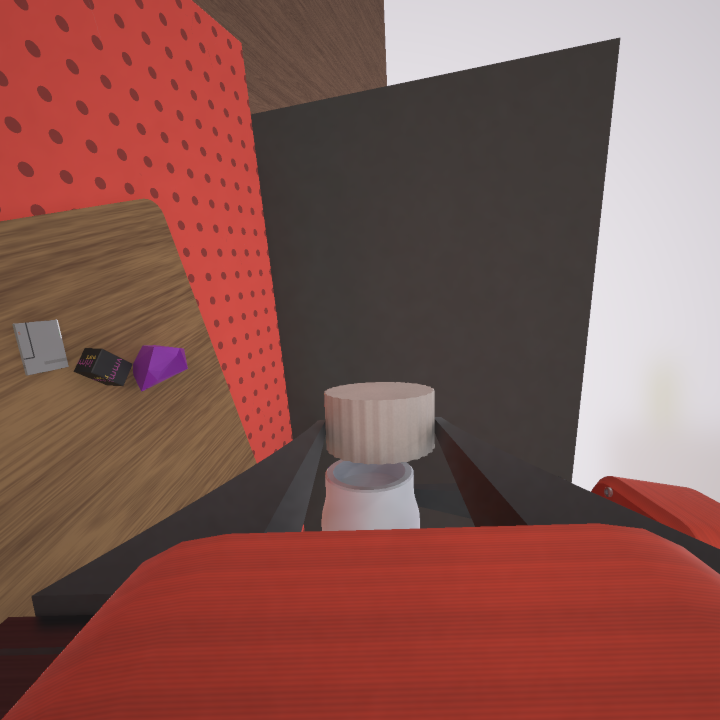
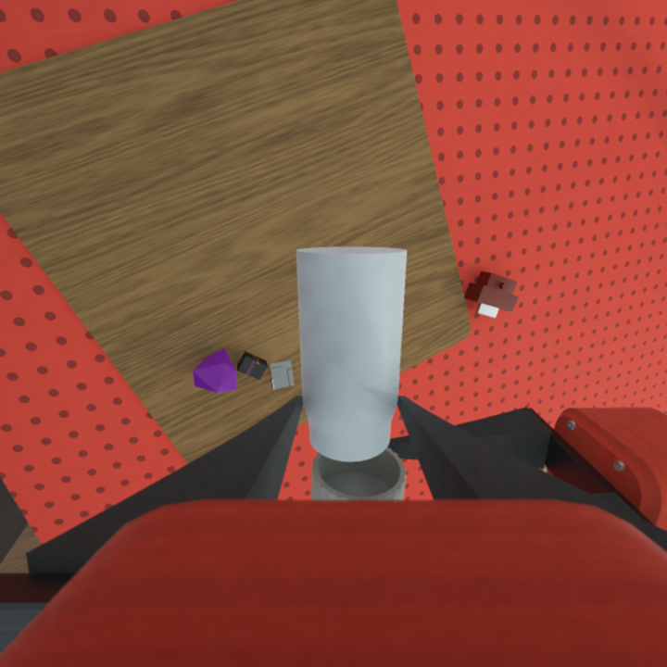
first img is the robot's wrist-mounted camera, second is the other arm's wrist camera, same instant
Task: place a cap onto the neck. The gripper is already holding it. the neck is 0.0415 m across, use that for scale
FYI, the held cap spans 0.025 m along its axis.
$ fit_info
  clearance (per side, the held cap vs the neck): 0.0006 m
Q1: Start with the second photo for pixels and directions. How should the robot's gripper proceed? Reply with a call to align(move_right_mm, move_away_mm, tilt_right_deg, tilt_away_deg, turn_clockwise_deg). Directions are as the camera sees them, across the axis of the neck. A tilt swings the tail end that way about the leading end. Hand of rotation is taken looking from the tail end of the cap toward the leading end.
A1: align(-5.1, 5.1, 2, 0, 0)

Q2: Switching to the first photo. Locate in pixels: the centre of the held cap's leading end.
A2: (380, 444)

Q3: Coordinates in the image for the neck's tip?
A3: (369, 469)

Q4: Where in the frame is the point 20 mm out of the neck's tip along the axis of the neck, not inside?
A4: (368, 429)

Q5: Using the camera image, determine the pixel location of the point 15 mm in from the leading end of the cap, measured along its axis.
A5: (379, 412)

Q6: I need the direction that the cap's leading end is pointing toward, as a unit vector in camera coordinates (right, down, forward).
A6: [0.03, 0.99, 0.11]

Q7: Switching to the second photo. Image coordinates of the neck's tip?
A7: (349, 436)

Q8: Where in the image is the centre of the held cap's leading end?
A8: (358, 466)

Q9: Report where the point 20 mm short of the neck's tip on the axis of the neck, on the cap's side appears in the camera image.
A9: (349, 468)

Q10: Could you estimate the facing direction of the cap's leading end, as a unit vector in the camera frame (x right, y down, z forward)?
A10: [0.04, -0.95, -0.32]

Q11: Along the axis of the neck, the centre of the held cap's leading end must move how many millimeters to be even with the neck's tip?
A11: 14 mm

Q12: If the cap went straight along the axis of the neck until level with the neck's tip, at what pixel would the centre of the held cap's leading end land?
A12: (359, 442)

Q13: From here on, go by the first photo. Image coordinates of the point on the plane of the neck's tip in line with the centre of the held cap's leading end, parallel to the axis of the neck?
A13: (381, 474)

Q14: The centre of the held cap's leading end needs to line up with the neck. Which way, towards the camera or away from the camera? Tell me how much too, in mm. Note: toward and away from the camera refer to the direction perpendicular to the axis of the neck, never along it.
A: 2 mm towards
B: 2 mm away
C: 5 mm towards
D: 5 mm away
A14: D

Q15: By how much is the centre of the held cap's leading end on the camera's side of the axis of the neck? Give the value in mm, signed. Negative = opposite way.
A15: +5
